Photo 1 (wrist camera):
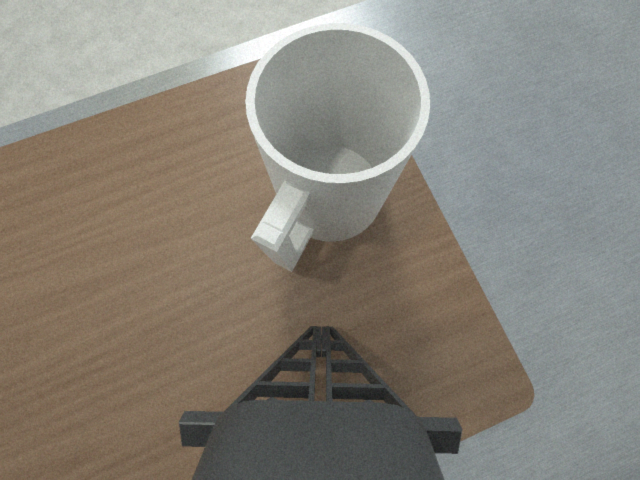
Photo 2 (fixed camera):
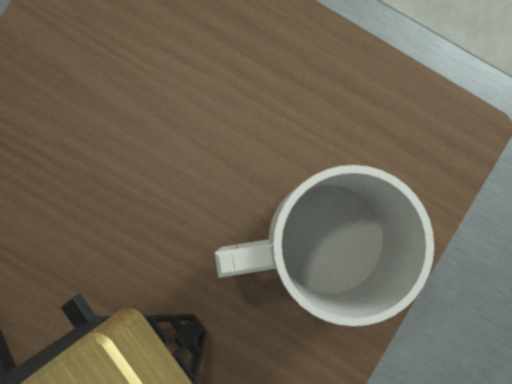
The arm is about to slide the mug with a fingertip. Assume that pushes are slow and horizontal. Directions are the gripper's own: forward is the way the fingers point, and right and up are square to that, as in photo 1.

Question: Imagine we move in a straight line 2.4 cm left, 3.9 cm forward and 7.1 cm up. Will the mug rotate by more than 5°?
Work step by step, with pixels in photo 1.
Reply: The push goes from (321, 329) to (286, 200).
In photo 1, it goes mostly up.
The center of mass is at (327, 171). Projected to the push's height, it's at (326, 191).
The push's line passes left of the center of mass.
Pushing up, left of the center of mass, turns it clockwise.
Answer: Yes.
